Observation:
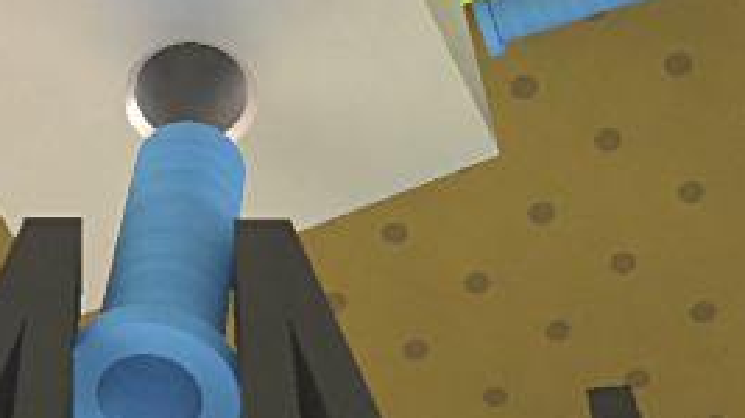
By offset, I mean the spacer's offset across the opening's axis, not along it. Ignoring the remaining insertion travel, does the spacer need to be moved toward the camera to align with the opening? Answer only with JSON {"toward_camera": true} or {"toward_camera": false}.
{"toward_camera": true}
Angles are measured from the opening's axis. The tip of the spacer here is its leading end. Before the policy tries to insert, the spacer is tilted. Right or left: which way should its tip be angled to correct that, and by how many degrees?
Left, 4 degrees
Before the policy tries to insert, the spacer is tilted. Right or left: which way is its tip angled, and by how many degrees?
Right, 4 degrees
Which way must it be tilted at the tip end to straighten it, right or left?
left
